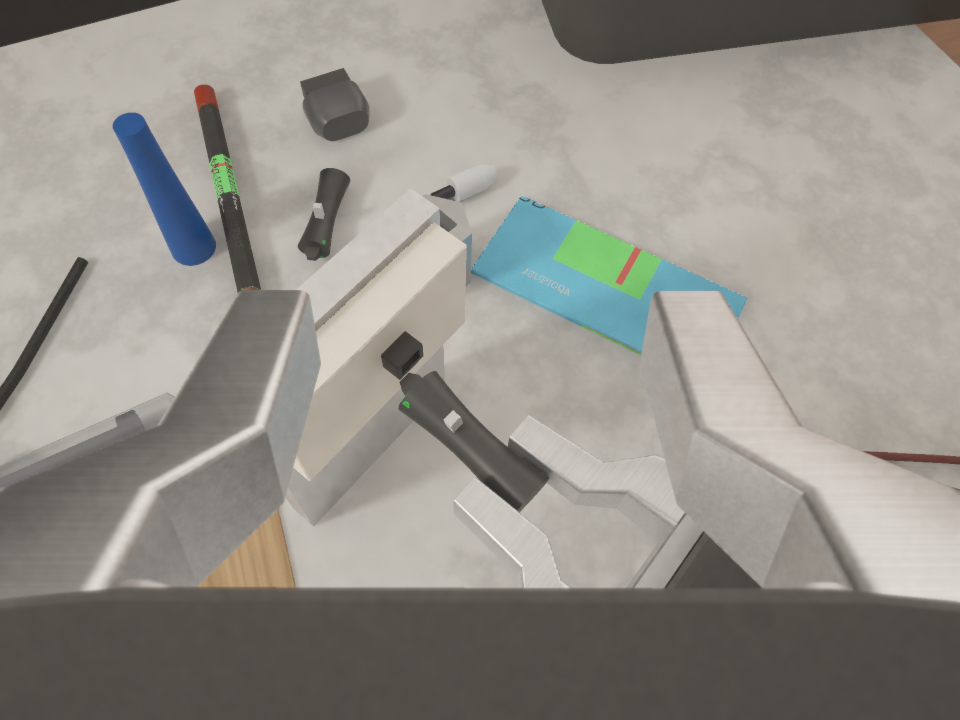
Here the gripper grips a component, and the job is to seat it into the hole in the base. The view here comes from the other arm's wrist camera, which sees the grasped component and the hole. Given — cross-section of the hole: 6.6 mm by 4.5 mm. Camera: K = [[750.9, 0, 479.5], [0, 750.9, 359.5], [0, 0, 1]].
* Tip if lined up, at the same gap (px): [416, 366]
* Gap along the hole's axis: 0.002 m
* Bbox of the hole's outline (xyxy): [401, 349, 419, 374]
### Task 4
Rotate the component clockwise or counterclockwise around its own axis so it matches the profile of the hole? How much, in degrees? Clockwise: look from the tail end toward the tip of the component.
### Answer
Clockwise, 12 degrees
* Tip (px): [404, 378]
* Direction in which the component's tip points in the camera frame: [-0.72, -0.66, 0.24]
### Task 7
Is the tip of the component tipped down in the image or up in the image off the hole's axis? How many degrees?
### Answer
Up, 6 degrees
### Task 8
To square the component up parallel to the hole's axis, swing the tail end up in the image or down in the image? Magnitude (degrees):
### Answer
Up, 6 degrees
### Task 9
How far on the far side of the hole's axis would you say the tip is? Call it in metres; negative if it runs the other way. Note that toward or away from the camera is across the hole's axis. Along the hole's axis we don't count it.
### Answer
-0.001
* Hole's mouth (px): [410, 362]
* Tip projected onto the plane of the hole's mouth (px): [399, 374]
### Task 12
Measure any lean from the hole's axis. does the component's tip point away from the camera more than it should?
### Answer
no
